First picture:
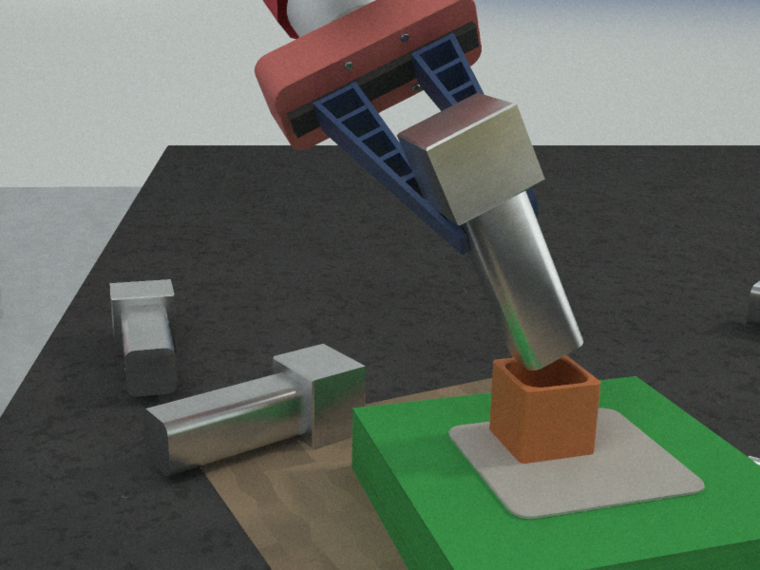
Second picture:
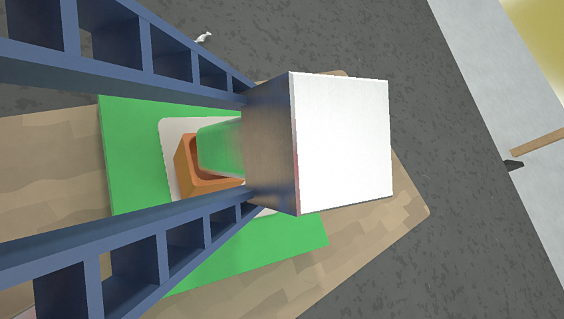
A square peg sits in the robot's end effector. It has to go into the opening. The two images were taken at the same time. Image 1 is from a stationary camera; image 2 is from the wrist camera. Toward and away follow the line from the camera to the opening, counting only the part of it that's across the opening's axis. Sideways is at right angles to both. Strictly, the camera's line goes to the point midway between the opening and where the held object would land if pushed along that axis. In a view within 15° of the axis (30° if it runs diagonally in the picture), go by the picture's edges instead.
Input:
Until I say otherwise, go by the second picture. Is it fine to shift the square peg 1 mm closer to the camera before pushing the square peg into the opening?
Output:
No. That move goes the wrong way. Swing the square peg's rear end 16° left and 20° farther from the camera, pivoting on its tip. Move the square peg 1 mm farther from the camera. Then slide it straight in.
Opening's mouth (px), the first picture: [545, 371]
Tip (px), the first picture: [545, 346]
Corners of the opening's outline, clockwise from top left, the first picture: [500, 361], [560, 355], [593, 381], [529, 388]
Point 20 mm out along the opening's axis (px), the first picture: [548, 334]
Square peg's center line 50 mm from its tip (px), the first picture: [511, 262]
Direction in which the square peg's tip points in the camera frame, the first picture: [0.40, 0.84, 0.38]
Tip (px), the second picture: [219, 149]
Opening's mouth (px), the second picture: [215, 156]
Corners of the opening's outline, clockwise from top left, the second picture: [187, 137], [232, 134], [243, 175], [197, 181]
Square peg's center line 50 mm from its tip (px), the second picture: [250, 147]
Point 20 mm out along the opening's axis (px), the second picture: [224, 144]
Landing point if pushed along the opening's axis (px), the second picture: [214, 157]
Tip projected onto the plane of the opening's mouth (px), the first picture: [544, 370]
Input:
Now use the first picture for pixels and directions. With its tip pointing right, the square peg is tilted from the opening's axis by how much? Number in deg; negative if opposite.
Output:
23
